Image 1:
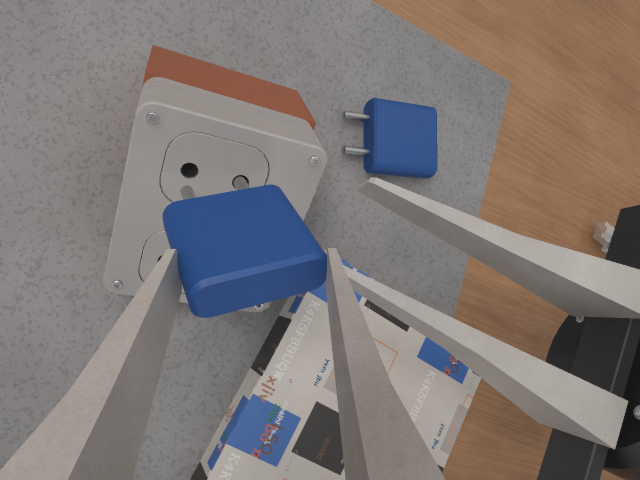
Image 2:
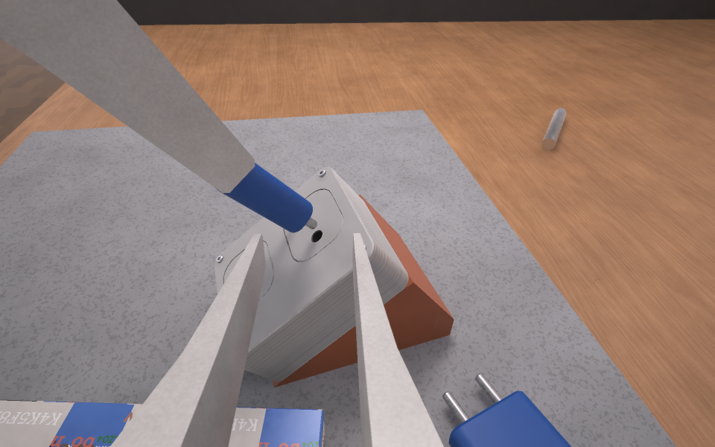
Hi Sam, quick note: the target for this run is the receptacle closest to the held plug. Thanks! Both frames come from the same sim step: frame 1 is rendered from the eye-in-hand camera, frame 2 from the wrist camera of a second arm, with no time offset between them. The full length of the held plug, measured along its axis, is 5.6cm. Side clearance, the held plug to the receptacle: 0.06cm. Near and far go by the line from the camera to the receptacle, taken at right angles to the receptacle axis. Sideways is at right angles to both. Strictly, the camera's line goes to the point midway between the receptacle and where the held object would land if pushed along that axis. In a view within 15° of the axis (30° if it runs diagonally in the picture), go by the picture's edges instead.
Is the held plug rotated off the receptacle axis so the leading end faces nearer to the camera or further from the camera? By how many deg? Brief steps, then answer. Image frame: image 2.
If it were straight, the held plug would be seen about 55° from end-on
It's seen about 43° from end-on
Its back end leans 55 - 43 = 12° nearer to the camera, so its leading end points further from the camera
Answer: further, 12 degrees

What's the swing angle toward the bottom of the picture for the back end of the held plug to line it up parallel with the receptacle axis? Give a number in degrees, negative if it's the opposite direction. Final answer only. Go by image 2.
-4

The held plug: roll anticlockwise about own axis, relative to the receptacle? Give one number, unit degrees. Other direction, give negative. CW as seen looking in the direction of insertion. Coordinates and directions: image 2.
19

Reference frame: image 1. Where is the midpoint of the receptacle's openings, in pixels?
(215, 176)

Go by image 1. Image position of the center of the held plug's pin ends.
(213, 185)

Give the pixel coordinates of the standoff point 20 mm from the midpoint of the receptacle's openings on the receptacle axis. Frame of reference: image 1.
(218, 203)

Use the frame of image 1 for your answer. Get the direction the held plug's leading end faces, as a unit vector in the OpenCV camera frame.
[-0.40, -0.58, 0.71]

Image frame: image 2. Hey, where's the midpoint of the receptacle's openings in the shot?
(311, 223)

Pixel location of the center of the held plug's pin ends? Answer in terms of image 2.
(301, 215)

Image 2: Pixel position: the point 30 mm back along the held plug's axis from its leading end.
(257, 187)

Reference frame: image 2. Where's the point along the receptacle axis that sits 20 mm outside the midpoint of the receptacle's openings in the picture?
(283, 200)

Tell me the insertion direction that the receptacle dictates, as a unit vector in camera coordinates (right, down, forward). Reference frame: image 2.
[0.54, 0.51, 0.67]

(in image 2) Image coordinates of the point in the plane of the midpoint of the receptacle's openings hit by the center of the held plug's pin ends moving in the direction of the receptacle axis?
(310, 222)

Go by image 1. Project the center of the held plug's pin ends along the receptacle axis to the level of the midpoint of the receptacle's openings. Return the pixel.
(212, 177)

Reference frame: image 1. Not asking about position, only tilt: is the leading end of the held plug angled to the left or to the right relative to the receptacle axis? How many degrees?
left, 12 degrees

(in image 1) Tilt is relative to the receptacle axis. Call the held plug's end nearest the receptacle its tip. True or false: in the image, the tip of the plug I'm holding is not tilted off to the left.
False
